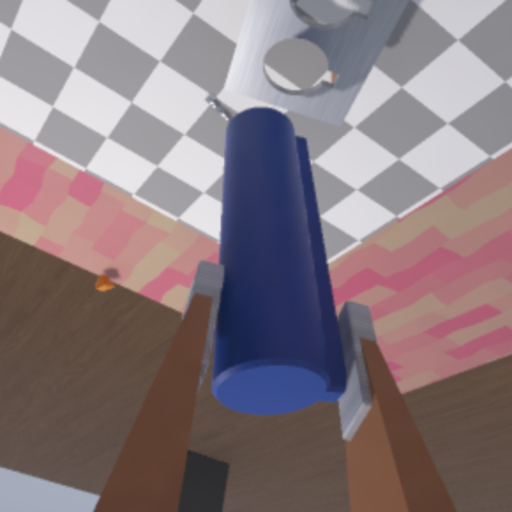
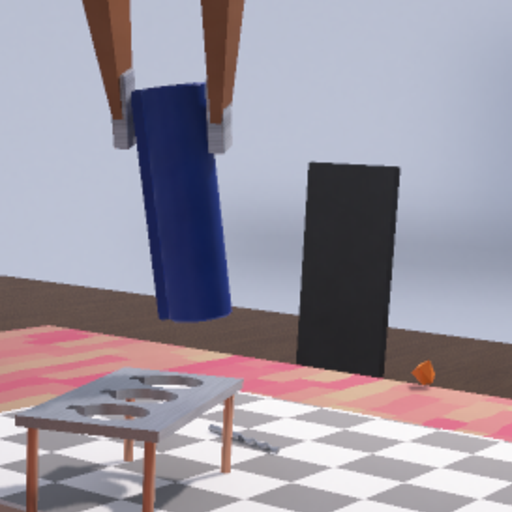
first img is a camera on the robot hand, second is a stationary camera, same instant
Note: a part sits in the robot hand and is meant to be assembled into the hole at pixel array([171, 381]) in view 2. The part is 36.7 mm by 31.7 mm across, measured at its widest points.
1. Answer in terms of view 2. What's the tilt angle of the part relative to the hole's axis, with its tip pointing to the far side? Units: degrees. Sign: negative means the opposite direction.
1

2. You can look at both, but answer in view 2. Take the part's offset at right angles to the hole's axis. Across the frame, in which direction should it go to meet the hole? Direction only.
left

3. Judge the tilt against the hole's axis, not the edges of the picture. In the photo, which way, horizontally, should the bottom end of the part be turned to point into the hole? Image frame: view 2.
Left

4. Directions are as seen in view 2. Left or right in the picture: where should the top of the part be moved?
Right

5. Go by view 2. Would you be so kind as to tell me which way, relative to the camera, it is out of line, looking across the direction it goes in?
Away from the camera

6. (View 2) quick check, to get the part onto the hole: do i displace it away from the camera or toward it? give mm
toward the camera, 17.4 mm
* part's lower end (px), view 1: x=260, y=133
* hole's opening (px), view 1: x=295, y=68
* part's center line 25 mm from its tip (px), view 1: x=261, y=170
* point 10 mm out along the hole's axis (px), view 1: x=293, y=79
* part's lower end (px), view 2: x=200, y=316
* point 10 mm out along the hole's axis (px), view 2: x=171, y=361
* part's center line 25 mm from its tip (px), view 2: x=195, y=267
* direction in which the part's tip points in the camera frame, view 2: [0.11, 0.96, 0.27]
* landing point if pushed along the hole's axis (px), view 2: x=198, y=375
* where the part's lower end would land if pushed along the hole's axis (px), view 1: x=268, y=96
